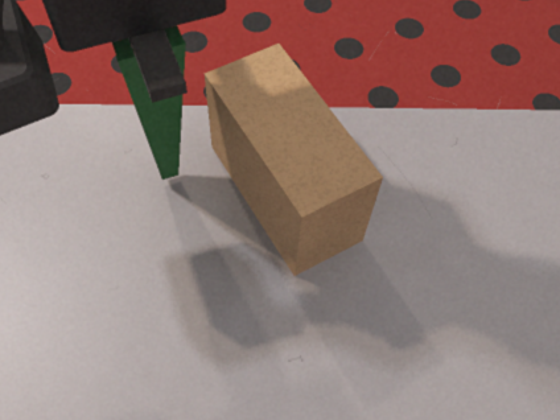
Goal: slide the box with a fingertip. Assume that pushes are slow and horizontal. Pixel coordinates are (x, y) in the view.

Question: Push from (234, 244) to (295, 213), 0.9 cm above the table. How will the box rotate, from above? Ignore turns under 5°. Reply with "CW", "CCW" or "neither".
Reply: CCW
